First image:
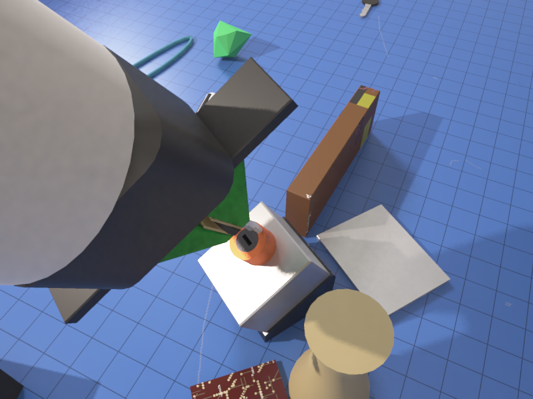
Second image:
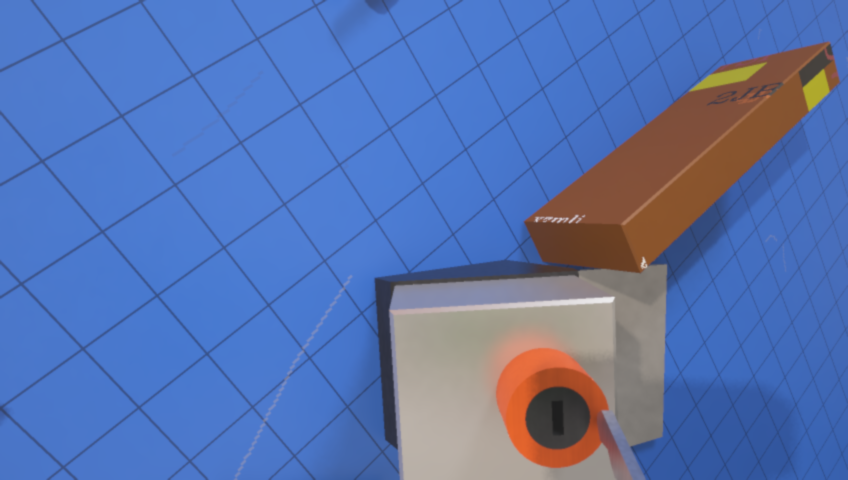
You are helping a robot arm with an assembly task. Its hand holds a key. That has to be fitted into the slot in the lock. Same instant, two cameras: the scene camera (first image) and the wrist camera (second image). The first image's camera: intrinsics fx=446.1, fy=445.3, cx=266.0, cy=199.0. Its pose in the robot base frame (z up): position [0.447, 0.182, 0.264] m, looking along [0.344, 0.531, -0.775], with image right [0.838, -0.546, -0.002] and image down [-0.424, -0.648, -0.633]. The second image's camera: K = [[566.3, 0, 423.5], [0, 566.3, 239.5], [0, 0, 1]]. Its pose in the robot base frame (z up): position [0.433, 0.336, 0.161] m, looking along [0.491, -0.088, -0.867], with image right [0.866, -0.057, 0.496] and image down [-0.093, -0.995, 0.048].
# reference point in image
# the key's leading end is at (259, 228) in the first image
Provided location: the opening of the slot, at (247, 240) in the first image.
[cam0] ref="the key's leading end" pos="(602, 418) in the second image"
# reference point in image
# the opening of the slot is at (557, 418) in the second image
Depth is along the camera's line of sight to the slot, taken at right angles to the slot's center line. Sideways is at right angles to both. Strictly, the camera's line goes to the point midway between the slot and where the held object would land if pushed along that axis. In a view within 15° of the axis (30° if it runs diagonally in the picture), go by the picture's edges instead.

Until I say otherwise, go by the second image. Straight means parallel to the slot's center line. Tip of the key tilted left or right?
Right

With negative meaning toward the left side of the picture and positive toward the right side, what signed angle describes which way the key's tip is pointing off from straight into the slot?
+4.9°

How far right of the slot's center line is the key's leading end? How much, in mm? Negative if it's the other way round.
8.5

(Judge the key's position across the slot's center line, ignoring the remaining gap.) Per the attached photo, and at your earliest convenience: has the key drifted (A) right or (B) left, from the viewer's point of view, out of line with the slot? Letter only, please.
A

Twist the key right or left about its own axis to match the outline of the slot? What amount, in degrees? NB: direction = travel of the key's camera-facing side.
Left, 2.1 deg

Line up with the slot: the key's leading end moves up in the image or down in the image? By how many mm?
Down, 0.1 mm

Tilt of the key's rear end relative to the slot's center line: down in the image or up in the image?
Down

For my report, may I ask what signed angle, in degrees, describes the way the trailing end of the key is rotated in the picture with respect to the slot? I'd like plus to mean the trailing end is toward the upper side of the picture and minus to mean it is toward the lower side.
-7.8°
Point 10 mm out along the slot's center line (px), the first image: (237, 234)
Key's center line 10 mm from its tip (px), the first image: (250, 225)
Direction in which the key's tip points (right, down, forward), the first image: [0.40, 0.20, 0.90]
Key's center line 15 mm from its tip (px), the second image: (623, 465)
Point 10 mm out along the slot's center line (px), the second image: (571, 440)
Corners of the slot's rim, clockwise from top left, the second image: (551, 401), (562, 400), (563, 434), (552, 435)
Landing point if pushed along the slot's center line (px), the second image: (601, 417)
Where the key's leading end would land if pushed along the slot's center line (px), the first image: (260, 228)
